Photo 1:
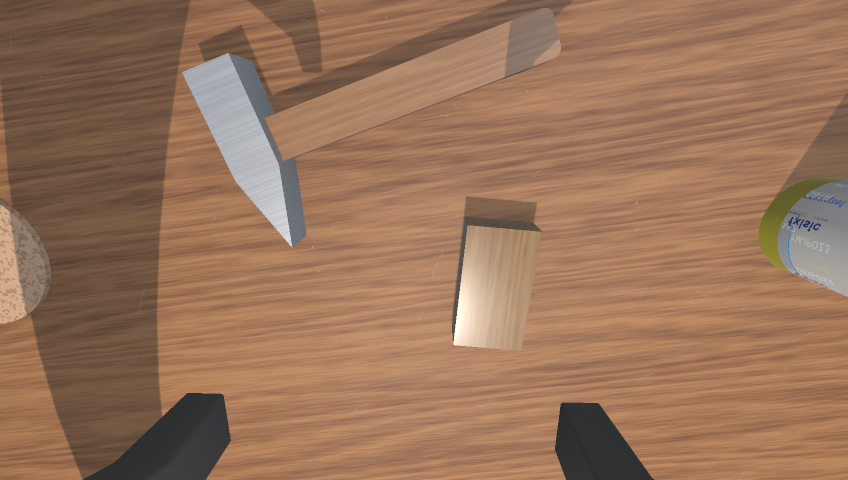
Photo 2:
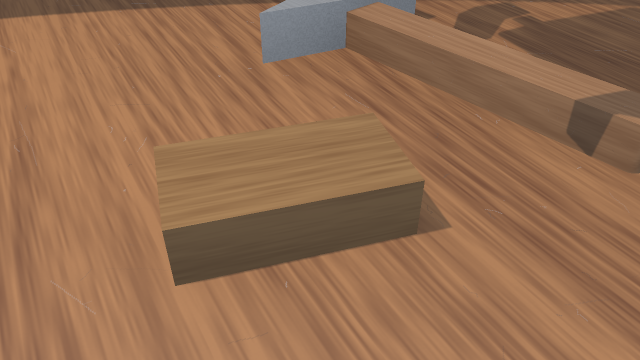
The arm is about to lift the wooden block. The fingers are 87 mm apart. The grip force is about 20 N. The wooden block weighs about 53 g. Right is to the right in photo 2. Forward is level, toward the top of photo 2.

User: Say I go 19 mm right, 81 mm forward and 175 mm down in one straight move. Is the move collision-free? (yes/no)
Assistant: no
